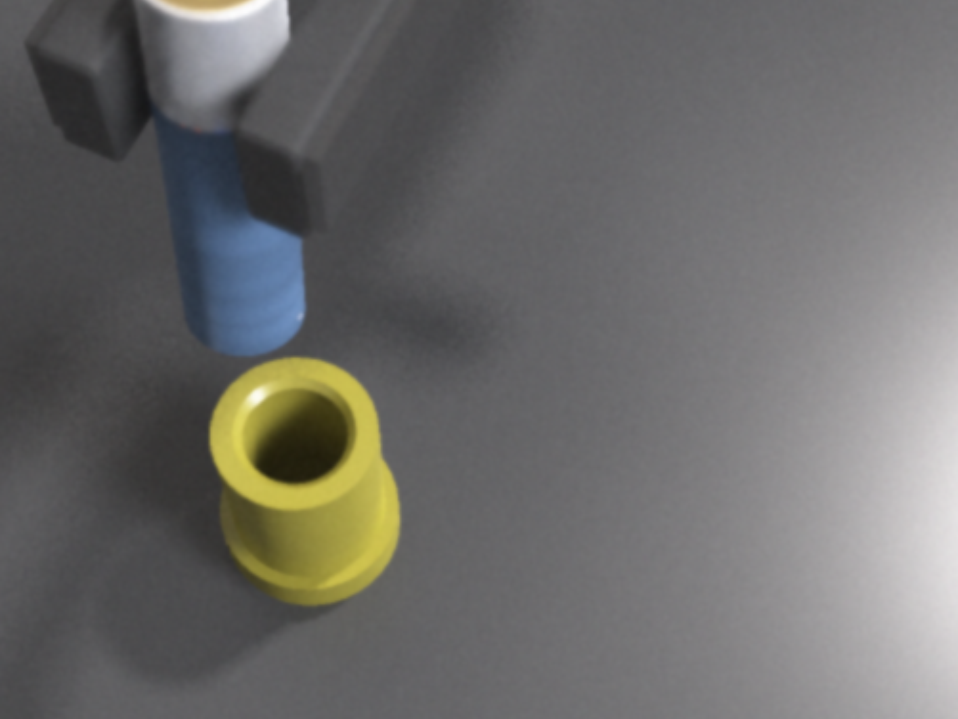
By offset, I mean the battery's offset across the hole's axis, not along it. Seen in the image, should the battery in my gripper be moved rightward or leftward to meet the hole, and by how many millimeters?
Rightward, 3.0 mm
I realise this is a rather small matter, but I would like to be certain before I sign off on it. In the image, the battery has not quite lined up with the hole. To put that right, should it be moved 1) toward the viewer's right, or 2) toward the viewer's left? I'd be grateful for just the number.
1
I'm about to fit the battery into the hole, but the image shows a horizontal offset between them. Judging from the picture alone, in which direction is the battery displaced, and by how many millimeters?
Left, 3.0 mm.
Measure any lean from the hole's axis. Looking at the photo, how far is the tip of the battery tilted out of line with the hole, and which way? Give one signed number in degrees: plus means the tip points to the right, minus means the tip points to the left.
-4°
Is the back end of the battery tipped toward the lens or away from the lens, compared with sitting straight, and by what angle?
Away from the lens, 10°
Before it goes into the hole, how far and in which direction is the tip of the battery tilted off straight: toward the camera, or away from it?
10° toward the camera
